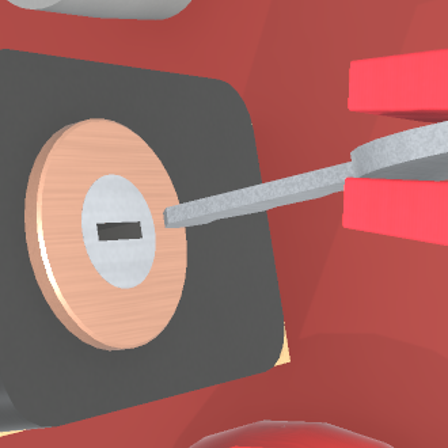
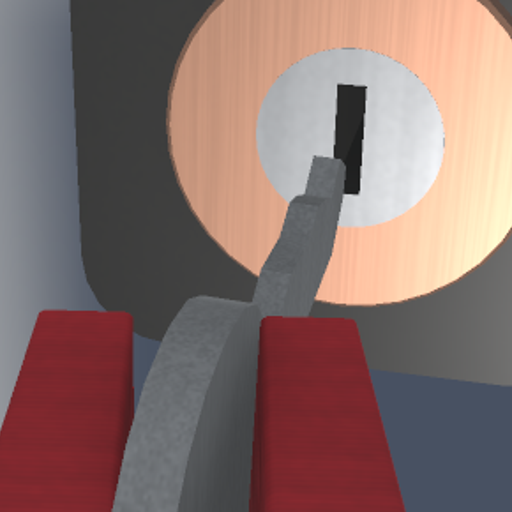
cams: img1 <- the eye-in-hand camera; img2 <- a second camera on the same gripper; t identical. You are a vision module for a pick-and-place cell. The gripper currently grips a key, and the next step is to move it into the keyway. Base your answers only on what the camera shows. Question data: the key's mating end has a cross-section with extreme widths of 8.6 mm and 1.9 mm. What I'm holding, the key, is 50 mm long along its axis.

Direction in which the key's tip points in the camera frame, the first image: [-0.79, 0.22, 0.57]
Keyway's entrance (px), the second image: [348, 140]
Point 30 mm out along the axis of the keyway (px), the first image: [326, 187]
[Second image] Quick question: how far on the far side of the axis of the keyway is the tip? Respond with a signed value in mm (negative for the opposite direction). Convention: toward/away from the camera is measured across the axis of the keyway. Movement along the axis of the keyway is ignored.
-0.1
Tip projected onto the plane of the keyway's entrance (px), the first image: [120, 231]
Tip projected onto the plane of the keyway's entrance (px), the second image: [348, 139]
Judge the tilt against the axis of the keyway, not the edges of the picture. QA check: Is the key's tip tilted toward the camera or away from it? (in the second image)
The tip is tilted 3° toward the camera.
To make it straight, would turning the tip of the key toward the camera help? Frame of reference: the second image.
No
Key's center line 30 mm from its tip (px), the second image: [233, 414]
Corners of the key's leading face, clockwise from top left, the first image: [162, 212], [176, 212], [178, 228], [165, 228]
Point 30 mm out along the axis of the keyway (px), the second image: [270, 326]
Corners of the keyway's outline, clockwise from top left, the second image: [337, 83], [367, 85], [359, 195], [331, 192]
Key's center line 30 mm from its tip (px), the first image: [383, 169]
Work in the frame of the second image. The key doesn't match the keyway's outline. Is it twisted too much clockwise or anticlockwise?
clockwise
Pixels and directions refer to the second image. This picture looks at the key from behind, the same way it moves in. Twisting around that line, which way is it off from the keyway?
Clockwise.
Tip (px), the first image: [170, 220]
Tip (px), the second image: [331, 181]
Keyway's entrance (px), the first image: [119, 231]
